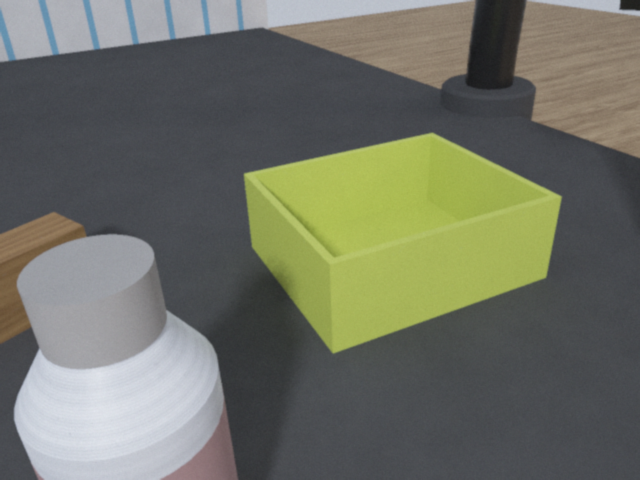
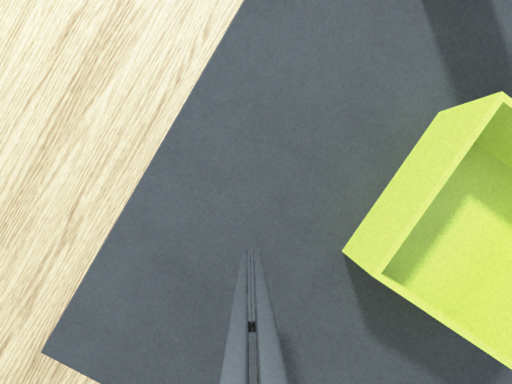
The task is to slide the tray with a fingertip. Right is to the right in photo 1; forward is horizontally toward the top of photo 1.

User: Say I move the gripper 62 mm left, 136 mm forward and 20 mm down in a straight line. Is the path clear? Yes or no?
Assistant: Yes
